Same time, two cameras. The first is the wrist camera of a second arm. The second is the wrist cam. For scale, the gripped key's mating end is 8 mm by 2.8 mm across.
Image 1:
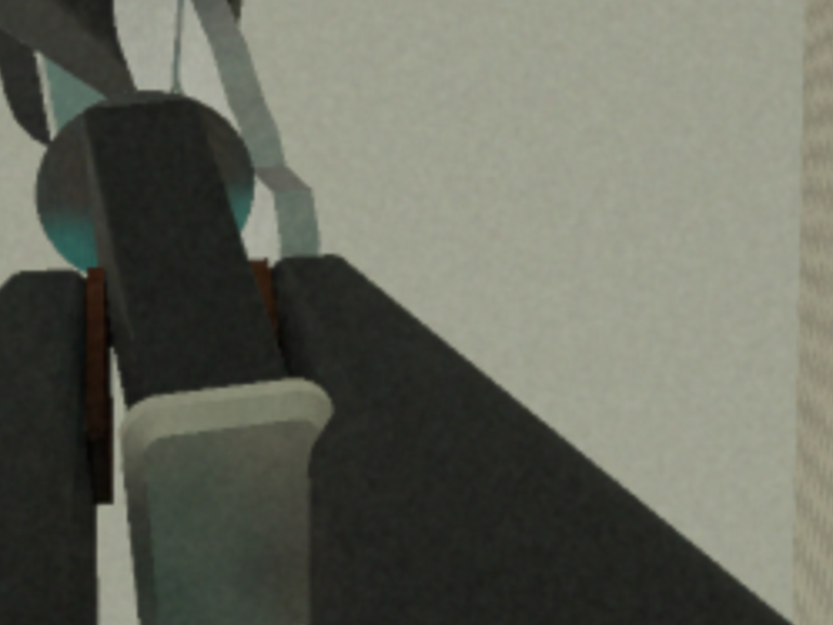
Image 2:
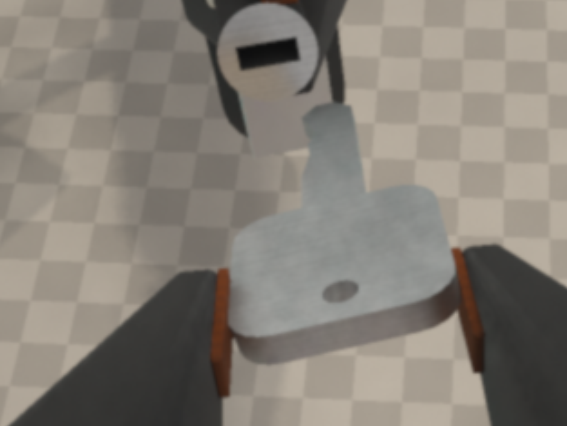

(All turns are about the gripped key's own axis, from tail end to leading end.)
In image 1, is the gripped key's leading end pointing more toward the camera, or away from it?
toward
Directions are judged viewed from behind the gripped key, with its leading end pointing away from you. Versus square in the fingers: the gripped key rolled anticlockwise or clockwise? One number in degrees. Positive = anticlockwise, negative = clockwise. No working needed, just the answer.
9
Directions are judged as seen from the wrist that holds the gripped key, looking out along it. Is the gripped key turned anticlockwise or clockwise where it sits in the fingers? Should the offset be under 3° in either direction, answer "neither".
anticlockwise
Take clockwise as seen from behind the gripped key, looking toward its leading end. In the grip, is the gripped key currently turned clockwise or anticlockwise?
anticlockwise
